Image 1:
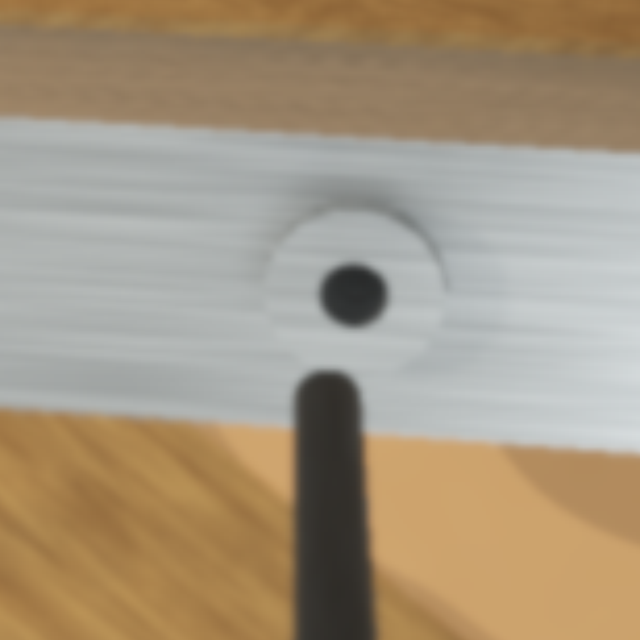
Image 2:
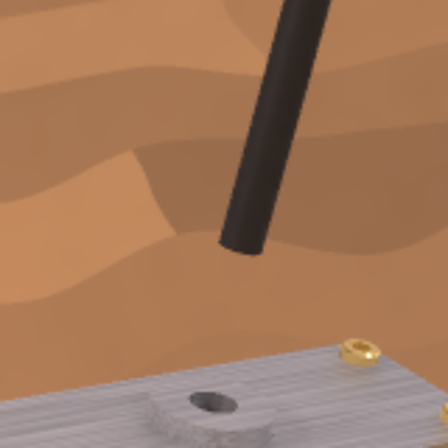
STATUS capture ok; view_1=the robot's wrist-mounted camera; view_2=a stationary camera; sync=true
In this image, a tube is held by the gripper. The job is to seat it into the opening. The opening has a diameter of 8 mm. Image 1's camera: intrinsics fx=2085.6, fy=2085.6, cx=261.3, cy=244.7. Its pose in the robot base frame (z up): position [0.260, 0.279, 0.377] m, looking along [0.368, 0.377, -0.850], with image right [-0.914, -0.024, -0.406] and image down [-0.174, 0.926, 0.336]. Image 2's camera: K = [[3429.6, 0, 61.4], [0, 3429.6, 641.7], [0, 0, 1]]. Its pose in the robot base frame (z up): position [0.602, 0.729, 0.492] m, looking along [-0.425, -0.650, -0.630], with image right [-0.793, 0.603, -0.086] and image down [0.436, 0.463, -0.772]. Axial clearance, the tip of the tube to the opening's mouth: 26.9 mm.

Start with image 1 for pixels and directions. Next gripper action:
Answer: Tilt the tube's back end 5 deg left, pivoting on its tip. Move the tube 0.9 mm right. Then guide it straight in.
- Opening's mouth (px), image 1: x=353, y=295
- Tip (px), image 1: x=327, y=400
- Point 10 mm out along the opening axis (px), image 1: x=347, y=332
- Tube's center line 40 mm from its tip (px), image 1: x=334, y=616
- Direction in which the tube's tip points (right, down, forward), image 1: [0.02, -0.38, 0.93]
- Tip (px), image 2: x=240, y=246
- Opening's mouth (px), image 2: x=213, y=402
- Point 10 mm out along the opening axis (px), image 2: x=225, y=345
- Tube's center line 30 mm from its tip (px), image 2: x=290, y=62
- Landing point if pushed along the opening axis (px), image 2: x=208, y=402
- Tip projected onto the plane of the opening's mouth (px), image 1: x=345, y=294
